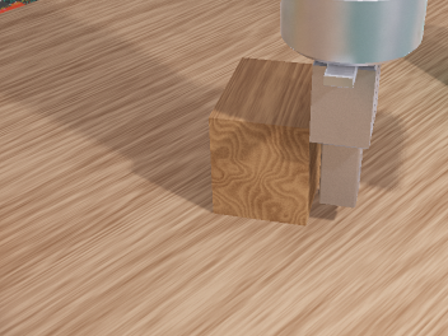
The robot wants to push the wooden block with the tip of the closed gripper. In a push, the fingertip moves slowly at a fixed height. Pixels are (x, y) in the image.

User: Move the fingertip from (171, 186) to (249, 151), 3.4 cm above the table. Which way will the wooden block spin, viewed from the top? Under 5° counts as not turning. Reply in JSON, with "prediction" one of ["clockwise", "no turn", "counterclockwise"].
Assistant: {"prediction": "no turn"}
